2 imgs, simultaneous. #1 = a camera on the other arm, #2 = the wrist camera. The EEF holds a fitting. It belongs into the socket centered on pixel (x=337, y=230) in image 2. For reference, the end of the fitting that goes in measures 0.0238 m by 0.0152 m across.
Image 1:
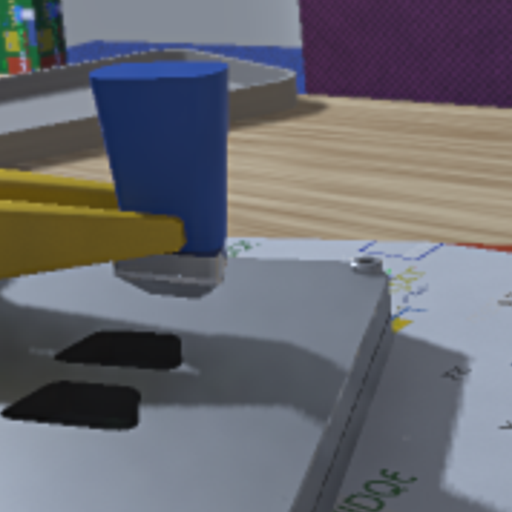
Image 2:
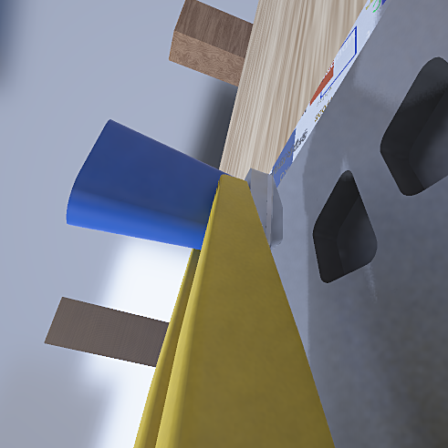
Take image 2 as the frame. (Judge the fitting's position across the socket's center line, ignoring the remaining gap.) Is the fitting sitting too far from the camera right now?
Yes
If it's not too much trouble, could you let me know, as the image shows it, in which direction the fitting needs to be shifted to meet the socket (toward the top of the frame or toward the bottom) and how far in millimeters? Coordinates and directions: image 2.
Toward the top of the frame, 4.2 mm
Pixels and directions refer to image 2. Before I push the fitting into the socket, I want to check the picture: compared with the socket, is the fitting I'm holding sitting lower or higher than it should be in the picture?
lower
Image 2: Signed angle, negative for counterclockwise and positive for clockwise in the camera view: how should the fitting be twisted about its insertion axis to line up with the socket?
-8°
